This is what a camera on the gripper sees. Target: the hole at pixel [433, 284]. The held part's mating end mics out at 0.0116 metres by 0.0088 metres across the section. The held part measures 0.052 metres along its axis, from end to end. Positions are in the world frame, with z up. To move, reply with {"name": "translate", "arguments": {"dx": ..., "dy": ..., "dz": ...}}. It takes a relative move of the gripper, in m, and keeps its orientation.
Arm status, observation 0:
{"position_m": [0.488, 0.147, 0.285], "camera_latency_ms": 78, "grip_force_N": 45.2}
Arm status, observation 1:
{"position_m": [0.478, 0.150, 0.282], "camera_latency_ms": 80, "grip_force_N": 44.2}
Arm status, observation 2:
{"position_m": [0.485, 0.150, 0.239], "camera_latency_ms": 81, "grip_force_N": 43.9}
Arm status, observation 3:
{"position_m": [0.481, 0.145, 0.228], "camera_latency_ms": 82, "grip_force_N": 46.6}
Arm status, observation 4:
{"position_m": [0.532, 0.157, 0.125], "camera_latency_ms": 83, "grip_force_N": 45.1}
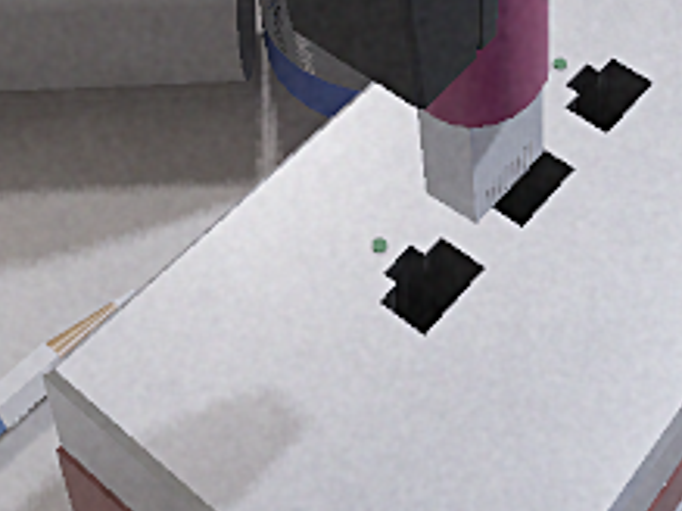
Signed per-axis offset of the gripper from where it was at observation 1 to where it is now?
[0.054, 0.007, -0.157]
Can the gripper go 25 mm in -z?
{"name": "translate", "arguments": {"dx": 0.000, "dy": 0.000, "dz": -0.025}}
